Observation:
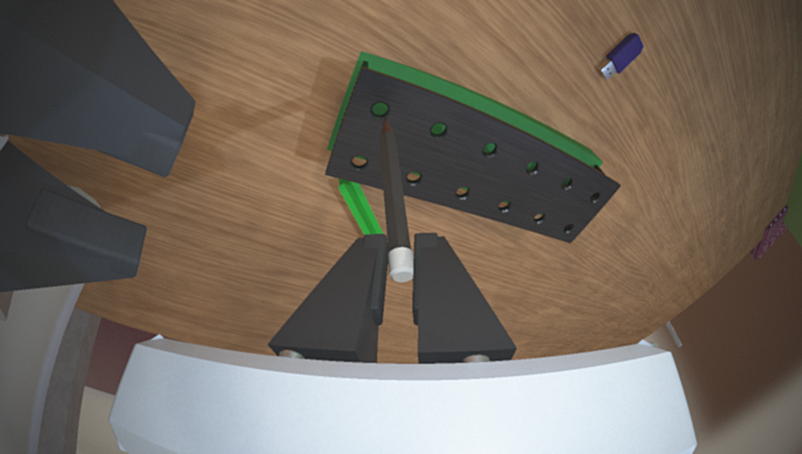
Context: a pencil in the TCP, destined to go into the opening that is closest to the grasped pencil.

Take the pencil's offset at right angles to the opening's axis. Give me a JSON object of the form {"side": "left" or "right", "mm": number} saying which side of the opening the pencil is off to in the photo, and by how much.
{"side": "right", "mm": 2.3}
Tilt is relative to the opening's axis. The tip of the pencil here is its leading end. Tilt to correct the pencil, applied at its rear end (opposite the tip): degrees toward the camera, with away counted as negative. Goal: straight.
6.4°
